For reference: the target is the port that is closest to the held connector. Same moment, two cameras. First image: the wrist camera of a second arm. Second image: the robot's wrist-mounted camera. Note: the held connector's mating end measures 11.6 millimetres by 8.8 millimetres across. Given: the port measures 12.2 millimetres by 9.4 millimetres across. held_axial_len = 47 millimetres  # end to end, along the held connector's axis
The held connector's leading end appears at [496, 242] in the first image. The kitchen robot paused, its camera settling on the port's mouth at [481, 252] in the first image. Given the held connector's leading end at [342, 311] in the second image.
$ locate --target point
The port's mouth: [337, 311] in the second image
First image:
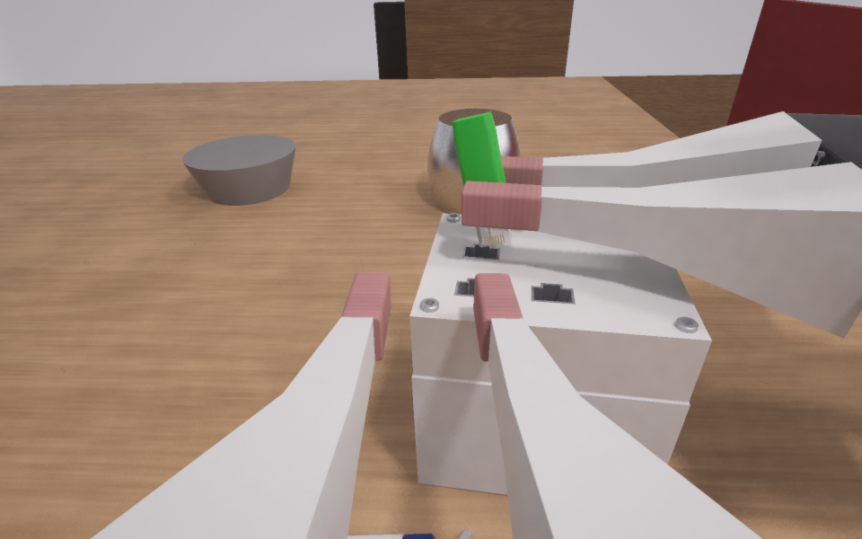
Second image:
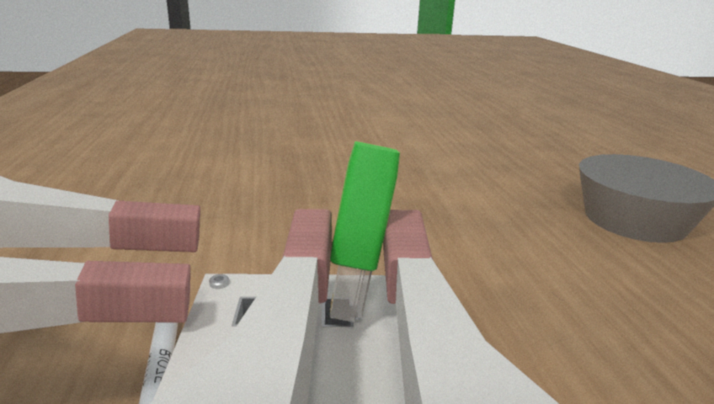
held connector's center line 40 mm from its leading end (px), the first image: [475, 136]
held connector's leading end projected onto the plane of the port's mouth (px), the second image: [341, 323]
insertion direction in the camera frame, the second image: [-0.04, 0.90, 0.42]

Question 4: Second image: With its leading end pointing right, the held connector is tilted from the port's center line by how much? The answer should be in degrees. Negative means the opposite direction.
-10

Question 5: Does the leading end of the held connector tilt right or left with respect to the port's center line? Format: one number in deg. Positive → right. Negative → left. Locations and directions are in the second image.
-10
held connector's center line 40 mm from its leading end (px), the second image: [371, 171]

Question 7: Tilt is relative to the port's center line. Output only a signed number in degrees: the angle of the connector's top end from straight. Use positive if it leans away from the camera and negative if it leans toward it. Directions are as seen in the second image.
14

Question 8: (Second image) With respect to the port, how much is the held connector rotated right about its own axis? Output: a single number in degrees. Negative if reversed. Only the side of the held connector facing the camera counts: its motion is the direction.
-3
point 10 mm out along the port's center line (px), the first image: [482, 229]

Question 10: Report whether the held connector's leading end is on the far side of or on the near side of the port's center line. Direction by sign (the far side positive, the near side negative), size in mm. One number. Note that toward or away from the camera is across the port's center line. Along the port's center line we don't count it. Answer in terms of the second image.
-5.5

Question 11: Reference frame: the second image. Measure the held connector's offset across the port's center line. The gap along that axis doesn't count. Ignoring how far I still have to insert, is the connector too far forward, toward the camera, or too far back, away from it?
It's too far forward.
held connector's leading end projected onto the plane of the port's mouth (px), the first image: [495, 252]
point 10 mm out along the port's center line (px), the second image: [338, 282]

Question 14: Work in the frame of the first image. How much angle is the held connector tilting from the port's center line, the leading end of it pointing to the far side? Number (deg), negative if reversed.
-11

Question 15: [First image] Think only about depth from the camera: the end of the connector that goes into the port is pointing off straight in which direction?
Toward the camera
